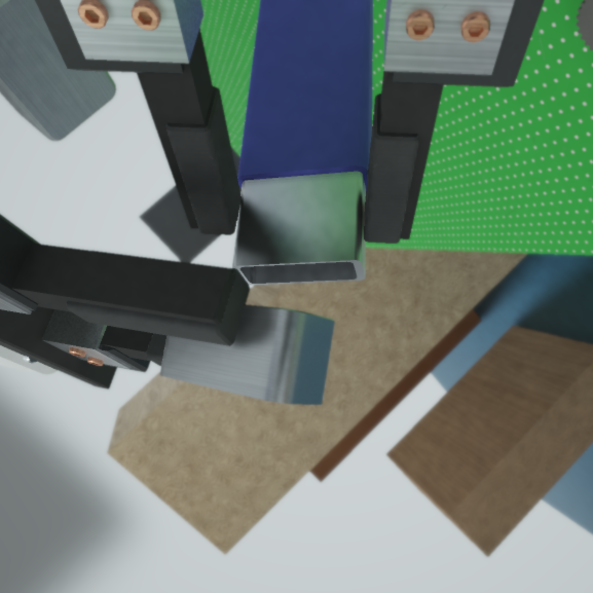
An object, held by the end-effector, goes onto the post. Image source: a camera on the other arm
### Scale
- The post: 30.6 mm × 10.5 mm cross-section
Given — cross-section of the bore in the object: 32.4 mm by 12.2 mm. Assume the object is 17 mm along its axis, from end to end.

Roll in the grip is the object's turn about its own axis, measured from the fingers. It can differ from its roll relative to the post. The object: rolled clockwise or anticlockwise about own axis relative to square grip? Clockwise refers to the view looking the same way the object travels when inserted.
Anticlockwise
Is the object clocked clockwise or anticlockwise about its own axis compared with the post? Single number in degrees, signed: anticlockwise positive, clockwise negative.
+23
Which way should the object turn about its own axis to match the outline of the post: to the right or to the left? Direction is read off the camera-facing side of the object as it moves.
Right
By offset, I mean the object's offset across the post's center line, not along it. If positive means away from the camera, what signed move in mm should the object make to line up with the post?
+10 mm
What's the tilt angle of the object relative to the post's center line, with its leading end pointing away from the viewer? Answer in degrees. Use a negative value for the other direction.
-18
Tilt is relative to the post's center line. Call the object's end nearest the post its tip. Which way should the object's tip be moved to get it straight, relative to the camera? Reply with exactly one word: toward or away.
away
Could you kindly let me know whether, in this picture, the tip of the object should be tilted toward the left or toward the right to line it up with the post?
The tip should be tilted toward the left.
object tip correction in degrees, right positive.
-5
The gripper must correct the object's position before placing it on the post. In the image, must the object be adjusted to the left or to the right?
To the right
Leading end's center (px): (251, 308)
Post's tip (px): (298, 273)
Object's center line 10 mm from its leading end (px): (243, 356)
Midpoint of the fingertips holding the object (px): (259, 336)
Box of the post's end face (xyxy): [229, 259, 365, 285]
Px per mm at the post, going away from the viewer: 1.9
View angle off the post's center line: 64°
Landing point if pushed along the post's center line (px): (257, 249)
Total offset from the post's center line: 14 mm
